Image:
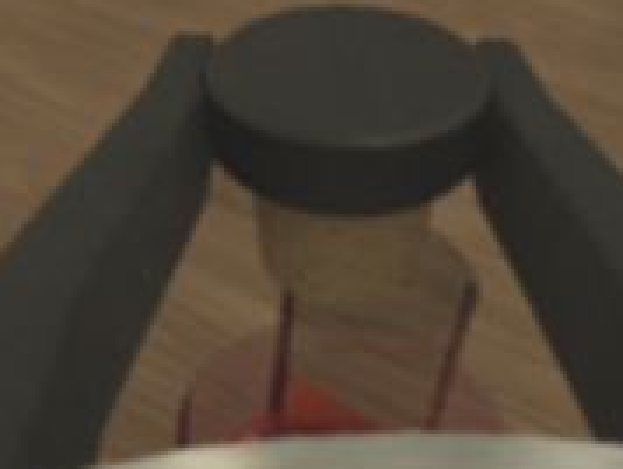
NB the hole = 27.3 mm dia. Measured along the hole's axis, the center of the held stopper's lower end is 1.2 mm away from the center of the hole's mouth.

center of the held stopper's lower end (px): (340, 250)
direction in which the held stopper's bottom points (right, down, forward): [-0.02, 0.87, 0.49]
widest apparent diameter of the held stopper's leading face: 160 px
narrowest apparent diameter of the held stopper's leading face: 104 px
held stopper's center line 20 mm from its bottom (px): (345, 140)
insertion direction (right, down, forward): [-0.10, 0.87, 0.48]
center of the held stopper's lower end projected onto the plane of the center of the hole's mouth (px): (339, 256)
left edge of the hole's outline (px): (294, 255)

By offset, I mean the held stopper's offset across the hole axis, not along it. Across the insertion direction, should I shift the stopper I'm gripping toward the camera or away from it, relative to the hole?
I should shift it toward the camera.

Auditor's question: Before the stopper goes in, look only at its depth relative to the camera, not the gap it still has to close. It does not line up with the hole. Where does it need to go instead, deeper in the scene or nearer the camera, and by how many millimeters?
Nearer the camera, 2 mm
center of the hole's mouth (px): (383, 271)
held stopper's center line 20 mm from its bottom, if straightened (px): (357, 140)
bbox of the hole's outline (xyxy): [292, 216, 471, 336]

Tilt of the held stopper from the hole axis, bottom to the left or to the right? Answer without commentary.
right

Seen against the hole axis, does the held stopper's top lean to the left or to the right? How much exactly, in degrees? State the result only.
5° left
